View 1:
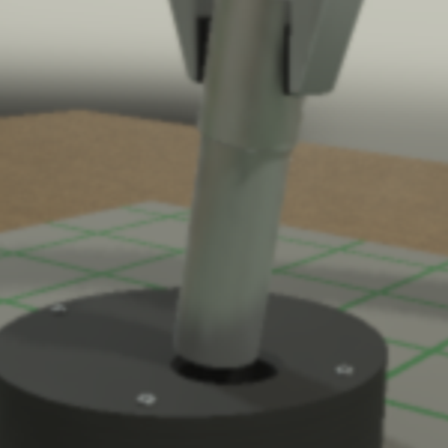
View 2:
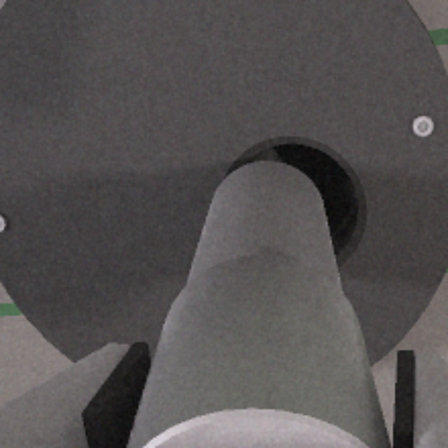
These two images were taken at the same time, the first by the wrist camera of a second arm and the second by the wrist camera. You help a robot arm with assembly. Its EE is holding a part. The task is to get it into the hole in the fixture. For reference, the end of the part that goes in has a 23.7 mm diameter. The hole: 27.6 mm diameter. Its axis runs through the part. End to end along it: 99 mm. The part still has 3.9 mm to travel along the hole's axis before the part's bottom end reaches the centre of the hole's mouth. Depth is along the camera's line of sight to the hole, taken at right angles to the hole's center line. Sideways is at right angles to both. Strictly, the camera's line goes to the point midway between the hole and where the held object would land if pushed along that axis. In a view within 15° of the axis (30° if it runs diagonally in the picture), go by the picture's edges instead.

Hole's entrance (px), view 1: [227, 364]
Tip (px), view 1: [215, 347]
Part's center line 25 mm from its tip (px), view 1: [228, 265]
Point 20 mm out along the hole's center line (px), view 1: [228, 295]
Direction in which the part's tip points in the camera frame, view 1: [-0.19, 0.91, 0.37]
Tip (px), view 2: [267, 217]
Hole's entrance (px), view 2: [291, 210]
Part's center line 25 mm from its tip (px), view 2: [265, 257]
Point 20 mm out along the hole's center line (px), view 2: [275, 240]
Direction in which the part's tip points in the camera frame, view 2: [-0.15, -0.23, 0.96]
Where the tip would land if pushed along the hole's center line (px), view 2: [270, 212]
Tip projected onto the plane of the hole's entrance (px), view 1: [215, 361]

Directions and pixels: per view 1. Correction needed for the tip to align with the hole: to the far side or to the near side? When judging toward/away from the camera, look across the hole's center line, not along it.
Near side

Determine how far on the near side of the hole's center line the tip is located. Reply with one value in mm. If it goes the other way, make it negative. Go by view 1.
-3

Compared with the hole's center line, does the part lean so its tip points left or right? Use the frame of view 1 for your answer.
Left

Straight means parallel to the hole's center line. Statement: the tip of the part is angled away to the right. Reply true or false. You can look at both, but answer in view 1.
false

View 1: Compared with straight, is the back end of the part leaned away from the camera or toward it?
Toward the camera

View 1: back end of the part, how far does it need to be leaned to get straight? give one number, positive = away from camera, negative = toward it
+7°

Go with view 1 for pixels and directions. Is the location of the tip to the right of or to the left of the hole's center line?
Left

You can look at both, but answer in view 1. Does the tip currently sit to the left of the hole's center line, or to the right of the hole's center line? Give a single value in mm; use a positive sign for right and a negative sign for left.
-3

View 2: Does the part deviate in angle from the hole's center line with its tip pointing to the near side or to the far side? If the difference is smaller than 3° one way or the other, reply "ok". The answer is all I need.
Far side

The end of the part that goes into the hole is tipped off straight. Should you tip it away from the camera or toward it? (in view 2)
toward
